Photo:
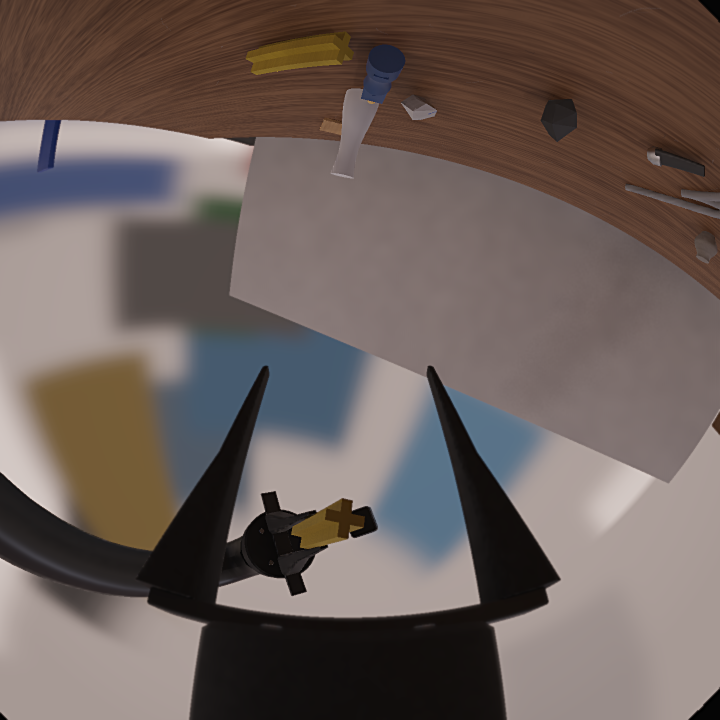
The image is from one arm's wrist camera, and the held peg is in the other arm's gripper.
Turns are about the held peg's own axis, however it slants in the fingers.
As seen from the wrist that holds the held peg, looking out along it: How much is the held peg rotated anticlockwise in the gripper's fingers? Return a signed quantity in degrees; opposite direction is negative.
27.2
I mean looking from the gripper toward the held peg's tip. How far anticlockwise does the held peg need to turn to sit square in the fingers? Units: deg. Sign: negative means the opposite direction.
-27.2
